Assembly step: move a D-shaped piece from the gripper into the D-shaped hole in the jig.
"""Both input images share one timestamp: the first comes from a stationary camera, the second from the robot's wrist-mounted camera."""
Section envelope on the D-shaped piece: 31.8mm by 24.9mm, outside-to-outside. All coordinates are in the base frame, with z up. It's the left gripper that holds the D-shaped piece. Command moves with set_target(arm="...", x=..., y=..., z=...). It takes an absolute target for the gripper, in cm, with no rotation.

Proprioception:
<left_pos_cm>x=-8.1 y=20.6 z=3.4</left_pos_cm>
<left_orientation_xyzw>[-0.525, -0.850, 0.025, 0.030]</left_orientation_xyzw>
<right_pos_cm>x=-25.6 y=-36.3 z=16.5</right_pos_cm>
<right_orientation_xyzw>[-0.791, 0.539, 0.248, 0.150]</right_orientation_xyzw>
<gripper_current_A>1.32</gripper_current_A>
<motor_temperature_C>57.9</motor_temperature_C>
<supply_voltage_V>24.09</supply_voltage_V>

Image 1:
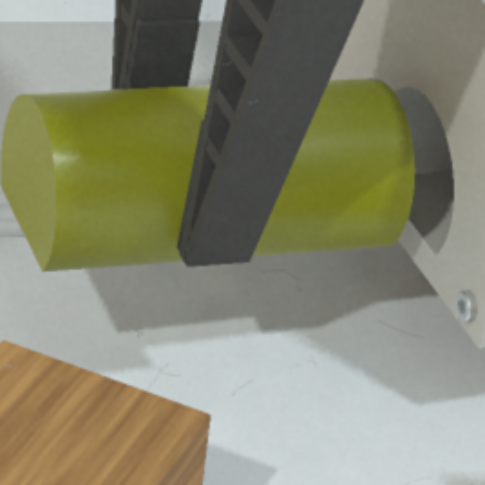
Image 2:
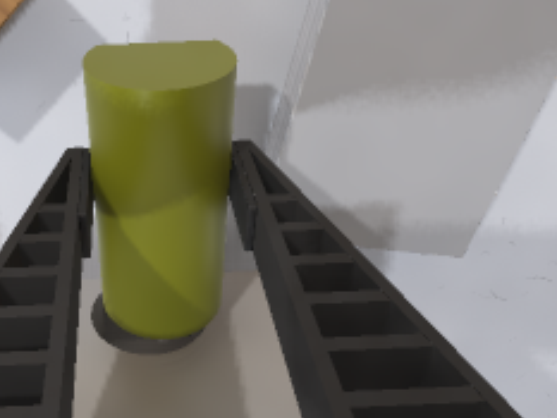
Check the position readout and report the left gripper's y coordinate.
20.6 cm
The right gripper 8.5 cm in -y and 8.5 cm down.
set_target(arm="right", x=-25.6, y=-44.8, z=8.0)
